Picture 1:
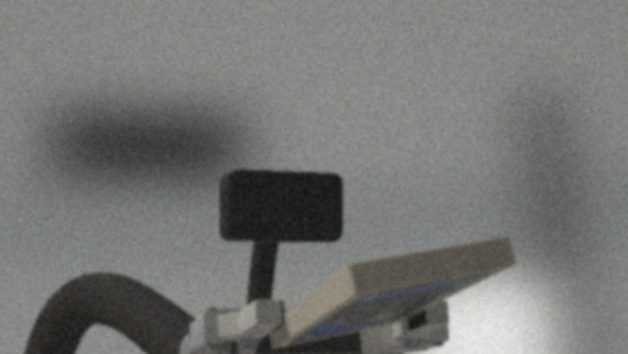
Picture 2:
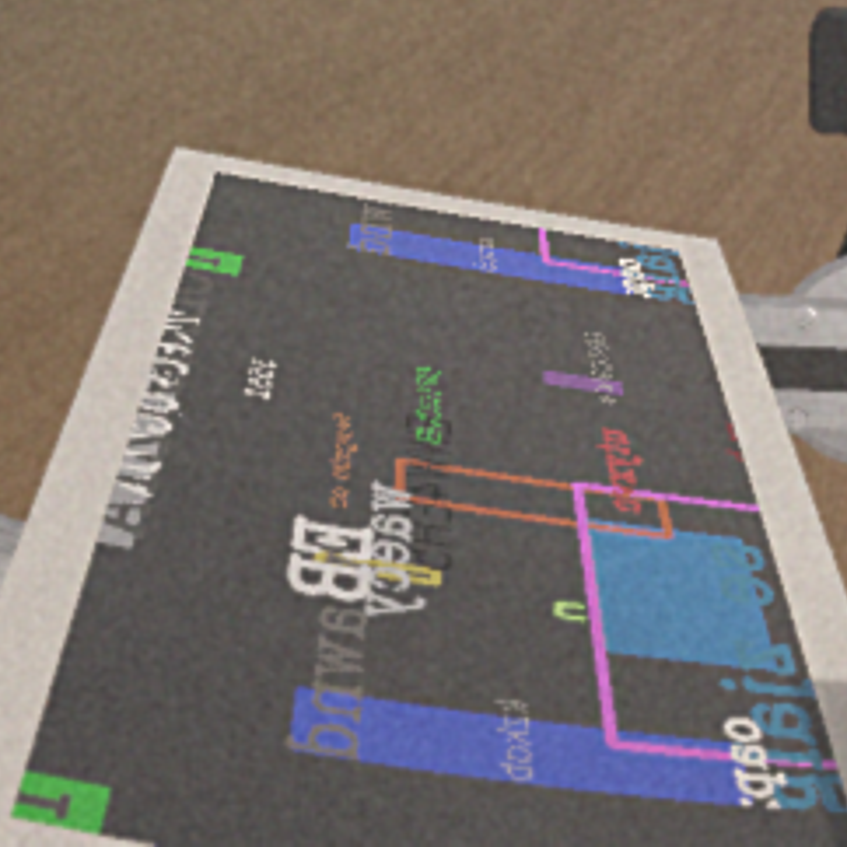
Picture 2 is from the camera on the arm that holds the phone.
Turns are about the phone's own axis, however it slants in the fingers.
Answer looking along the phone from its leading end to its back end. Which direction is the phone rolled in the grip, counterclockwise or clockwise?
Counterclockwise

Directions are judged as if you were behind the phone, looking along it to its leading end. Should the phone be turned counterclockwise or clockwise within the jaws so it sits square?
Counterclockwise
